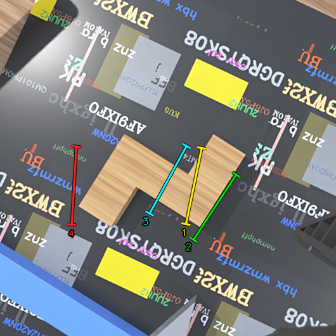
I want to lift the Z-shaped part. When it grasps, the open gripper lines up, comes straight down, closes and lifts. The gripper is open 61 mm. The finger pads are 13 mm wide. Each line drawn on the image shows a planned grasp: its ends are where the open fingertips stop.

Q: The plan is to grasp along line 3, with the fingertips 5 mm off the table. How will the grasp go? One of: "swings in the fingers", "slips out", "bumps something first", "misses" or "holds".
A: holds
